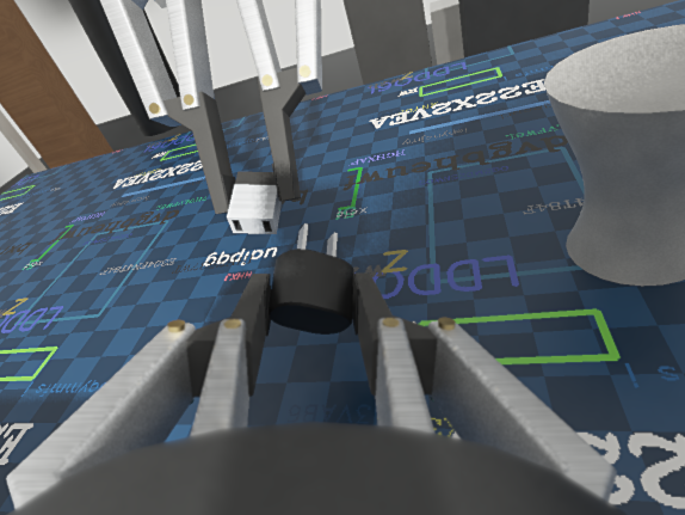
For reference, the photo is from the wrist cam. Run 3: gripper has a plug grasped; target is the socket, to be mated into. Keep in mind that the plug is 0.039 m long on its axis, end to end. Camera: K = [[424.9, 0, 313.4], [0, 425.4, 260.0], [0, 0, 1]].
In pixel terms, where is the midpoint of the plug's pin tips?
[318, 231]
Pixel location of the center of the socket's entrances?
[252, 226]
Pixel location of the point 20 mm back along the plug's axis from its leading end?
[314, 274]
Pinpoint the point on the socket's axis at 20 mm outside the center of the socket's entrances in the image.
[243, 267]
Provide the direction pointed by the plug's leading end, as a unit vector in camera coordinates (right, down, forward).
[0.09, -0.86, 0.51]
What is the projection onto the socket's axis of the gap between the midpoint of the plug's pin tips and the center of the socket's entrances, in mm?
3
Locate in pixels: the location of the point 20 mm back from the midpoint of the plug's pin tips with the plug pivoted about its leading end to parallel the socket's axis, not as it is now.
[313, 274]
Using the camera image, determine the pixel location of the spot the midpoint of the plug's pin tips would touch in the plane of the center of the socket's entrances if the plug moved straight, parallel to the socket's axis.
[318, 226]
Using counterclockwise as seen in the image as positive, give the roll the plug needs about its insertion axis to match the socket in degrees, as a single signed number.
26
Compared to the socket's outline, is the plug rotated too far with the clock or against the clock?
with
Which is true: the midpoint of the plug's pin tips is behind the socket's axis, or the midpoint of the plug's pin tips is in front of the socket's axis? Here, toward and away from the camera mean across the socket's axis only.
In front
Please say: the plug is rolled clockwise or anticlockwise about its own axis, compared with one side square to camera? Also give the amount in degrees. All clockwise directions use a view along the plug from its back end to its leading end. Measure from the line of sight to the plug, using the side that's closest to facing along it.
19° clockwise
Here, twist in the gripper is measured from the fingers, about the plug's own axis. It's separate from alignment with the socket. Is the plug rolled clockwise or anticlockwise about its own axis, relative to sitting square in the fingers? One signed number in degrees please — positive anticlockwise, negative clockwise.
-22
